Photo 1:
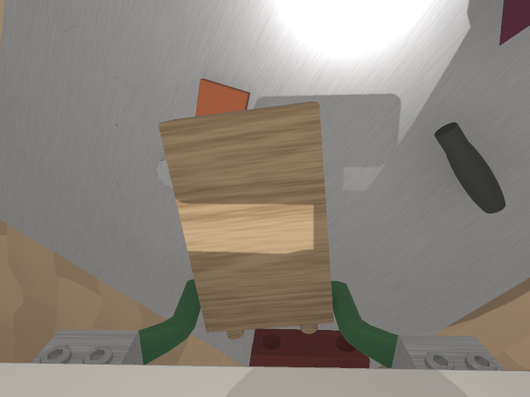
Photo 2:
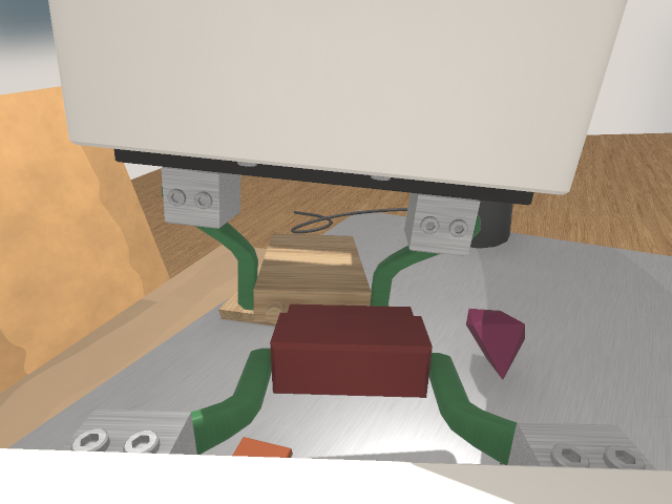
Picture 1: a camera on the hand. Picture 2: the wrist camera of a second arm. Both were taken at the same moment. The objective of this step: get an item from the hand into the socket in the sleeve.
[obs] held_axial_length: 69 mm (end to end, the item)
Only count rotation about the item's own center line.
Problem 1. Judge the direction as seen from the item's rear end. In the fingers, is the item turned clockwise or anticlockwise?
Clockwise
